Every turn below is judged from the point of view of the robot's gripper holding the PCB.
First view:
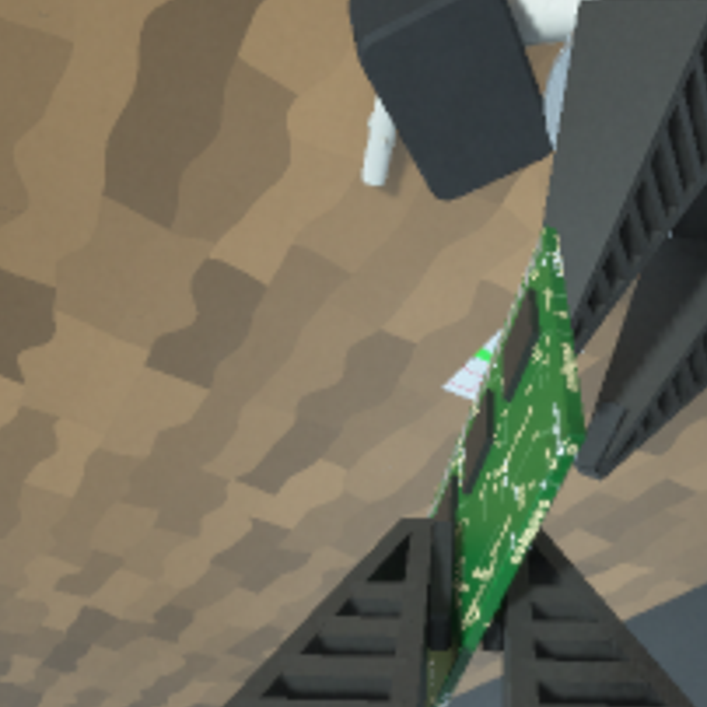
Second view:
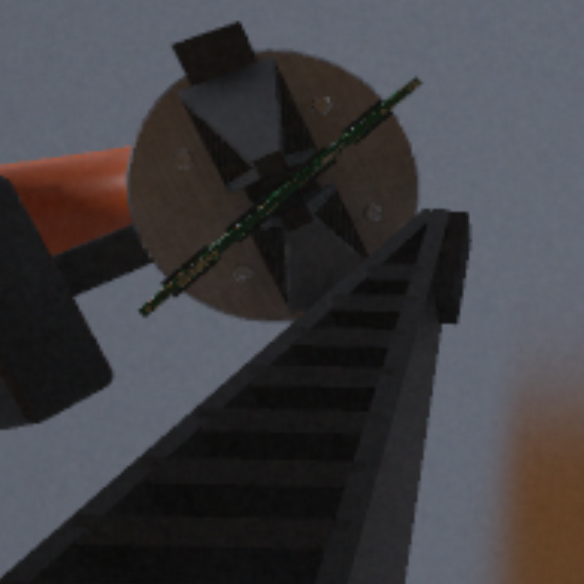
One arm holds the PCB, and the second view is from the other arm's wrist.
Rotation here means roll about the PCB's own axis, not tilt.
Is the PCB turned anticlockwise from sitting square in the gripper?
no
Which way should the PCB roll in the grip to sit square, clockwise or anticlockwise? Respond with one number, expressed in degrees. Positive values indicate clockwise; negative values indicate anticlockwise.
-17
